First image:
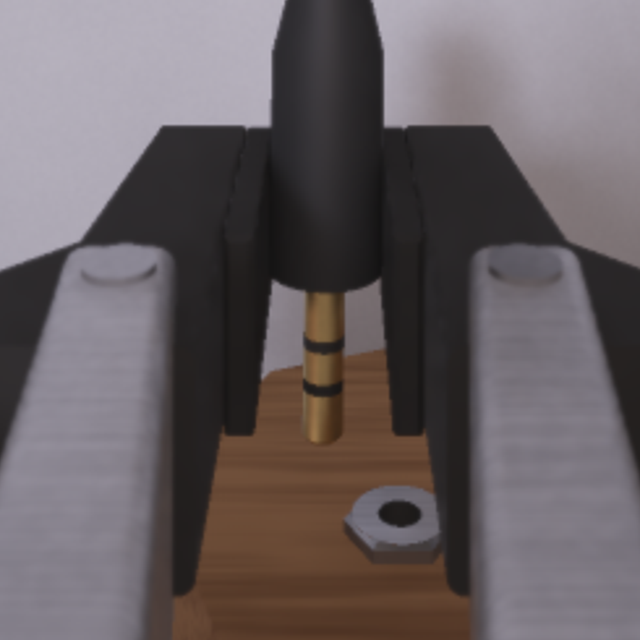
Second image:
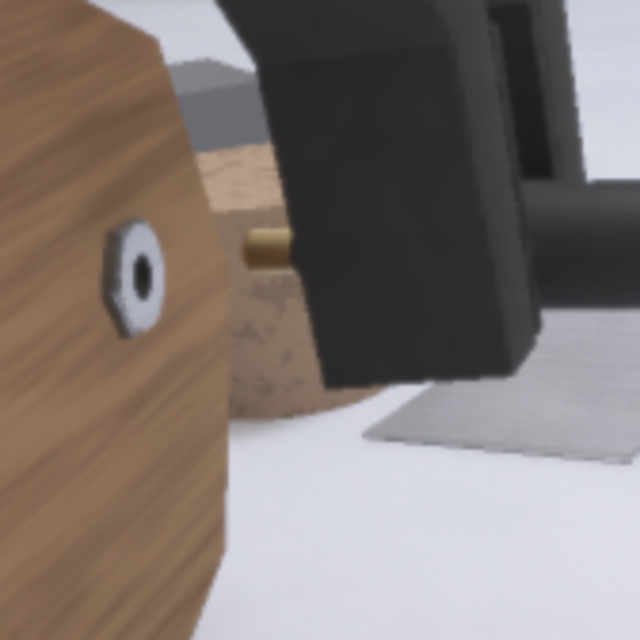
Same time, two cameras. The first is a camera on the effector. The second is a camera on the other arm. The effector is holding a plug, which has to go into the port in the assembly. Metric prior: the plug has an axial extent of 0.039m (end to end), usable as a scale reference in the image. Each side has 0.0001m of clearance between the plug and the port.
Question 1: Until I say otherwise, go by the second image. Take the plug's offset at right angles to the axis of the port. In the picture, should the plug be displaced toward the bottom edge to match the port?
Yes

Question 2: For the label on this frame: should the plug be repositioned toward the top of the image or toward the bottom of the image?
Bottom

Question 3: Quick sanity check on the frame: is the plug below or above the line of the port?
Above

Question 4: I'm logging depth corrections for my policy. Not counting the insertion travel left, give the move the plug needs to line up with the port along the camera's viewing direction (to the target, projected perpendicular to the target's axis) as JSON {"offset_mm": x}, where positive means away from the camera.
{"offset_mm": -6.3}

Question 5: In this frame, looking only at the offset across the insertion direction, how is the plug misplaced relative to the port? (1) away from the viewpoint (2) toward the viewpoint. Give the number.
1
